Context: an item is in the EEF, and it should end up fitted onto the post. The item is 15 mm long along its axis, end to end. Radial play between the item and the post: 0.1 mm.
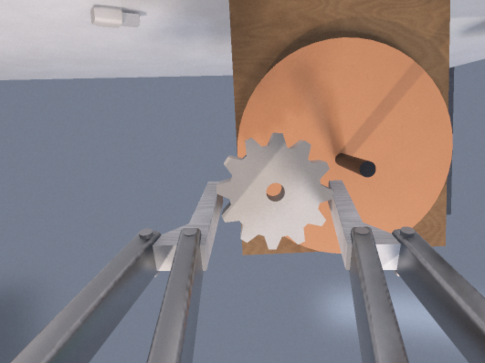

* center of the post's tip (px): [367, 169]
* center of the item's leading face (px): [273, 187]
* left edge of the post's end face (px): [359, 169]
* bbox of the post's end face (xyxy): [359, 161, 375, 177]
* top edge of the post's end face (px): [368, 160]
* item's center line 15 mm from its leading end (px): [275, 192]
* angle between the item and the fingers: 19 degrees
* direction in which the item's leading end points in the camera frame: [-0.04, -0.13, 0.99]
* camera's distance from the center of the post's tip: 18.4 cm
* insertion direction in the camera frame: [-0.01, -0.14, 0.99]
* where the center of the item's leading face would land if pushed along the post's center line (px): [272, 186]
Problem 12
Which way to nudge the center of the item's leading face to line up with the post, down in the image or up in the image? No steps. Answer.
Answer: up
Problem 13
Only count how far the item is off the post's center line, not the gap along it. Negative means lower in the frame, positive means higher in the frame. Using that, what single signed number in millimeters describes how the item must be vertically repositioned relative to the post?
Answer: +7.9 mm
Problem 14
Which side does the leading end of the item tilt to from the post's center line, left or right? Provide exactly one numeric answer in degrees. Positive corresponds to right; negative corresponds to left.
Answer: -2
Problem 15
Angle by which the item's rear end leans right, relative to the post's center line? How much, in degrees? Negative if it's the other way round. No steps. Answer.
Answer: 2
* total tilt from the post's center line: 2 degrees
